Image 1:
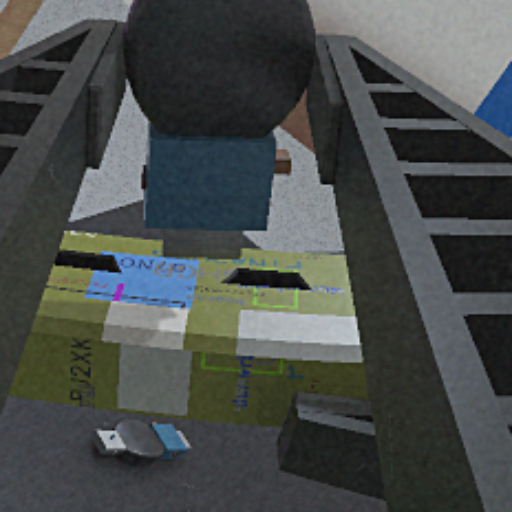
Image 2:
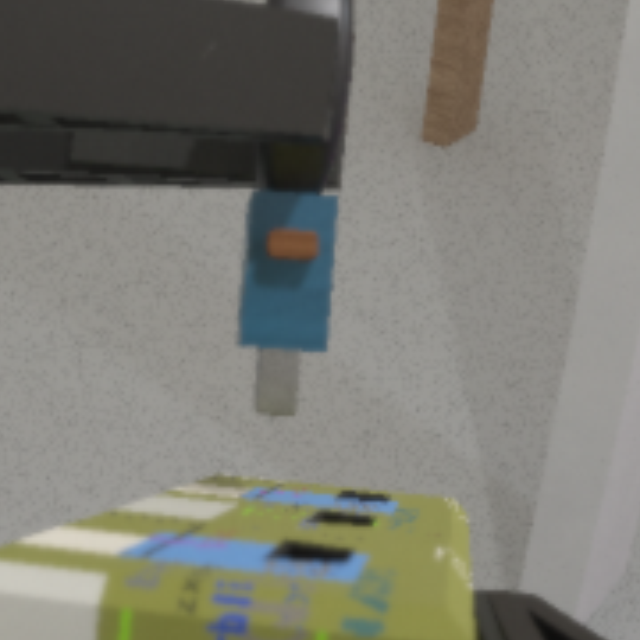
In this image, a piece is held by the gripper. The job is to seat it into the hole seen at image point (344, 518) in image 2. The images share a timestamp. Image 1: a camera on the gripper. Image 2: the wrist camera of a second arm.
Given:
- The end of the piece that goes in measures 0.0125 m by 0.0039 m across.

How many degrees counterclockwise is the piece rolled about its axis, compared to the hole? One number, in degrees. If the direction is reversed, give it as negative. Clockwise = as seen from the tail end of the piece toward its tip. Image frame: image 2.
9
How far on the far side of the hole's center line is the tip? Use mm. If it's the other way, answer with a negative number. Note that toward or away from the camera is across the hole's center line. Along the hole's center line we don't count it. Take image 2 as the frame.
12
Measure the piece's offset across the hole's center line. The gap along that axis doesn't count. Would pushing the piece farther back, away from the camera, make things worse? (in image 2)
Yes
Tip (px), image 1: (200, 252)
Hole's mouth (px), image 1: (267, 278)
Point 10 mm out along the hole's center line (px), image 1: (272, 228)
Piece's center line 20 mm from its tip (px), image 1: (210, 140)
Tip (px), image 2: (274, 413)
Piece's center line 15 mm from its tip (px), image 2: (285, 267)
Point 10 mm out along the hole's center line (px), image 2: (354, 414)
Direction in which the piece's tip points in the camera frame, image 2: [-0.08, 1.00, -0.01]
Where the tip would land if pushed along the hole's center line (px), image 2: (265, 501)
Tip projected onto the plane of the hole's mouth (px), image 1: (196, 299)
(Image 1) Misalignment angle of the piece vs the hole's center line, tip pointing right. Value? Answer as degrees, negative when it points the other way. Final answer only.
-1
